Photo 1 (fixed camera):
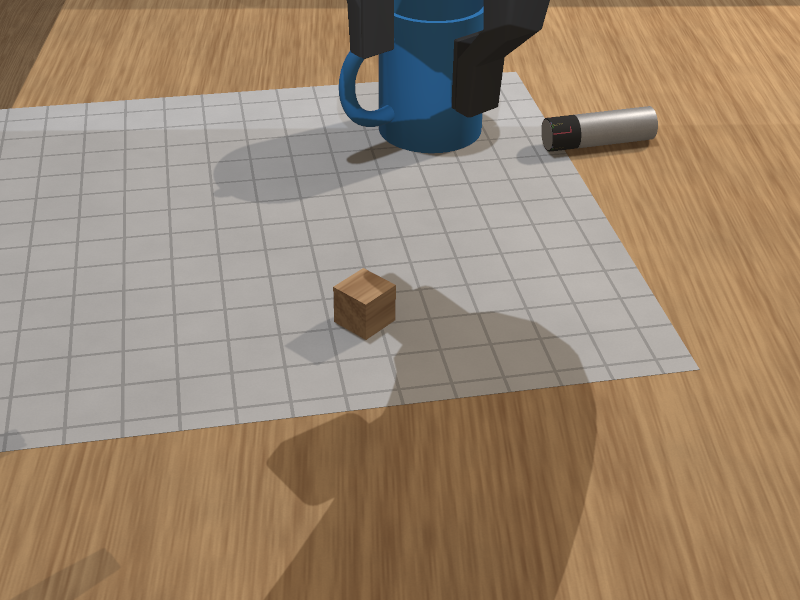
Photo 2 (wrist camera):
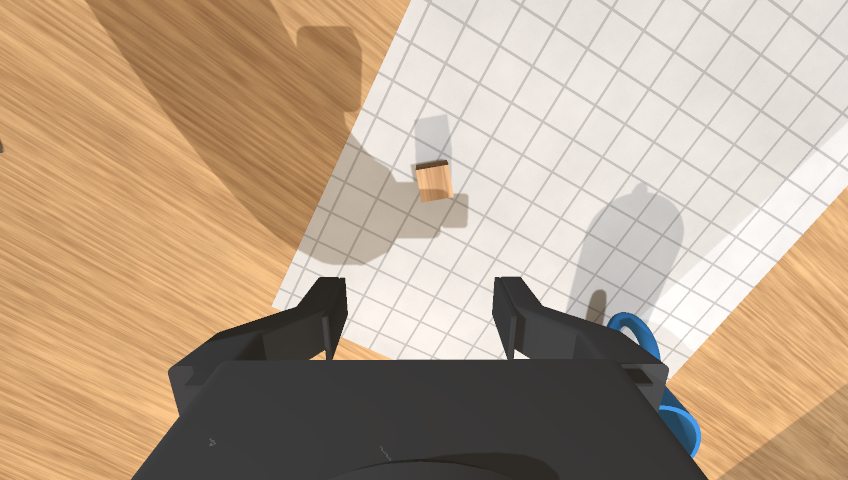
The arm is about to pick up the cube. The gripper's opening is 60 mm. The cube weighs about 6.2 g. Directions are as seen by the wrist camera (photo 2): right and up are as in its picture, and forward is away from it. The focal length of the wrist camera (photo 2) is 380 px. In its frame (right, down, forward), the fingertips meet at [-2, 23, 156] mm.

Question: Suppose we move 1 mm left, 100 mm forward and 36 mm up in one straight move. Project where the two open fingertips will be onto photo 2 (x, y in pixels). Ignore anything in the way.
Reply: [375, 220] and [464, 220]

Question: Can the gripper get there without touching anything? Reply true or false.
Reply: true
